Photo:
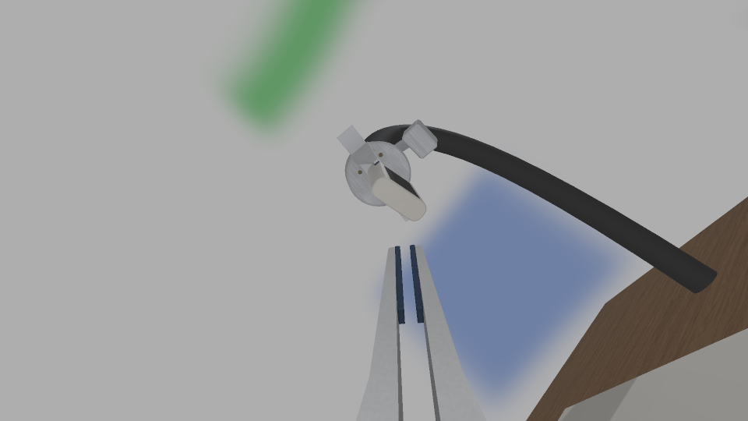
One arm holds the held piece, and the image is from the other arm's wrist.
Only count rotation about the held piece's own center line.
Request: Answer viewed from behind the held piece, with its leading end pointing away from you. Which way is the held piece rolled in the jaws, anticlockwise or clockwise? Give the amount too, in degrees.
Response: Clockwise, 16.2°
